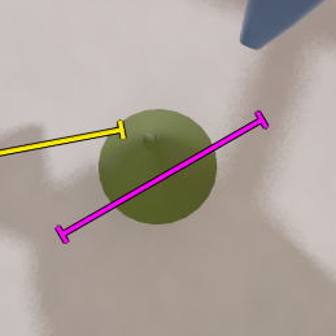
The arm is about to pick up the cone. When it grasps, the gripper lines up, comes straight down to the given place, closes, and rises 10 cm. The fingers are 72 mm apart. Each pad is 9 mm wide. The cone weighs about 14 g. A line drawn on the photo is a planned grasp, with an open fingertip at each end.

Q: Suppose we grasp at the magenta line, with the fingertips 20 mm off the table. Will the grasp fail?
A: Yes
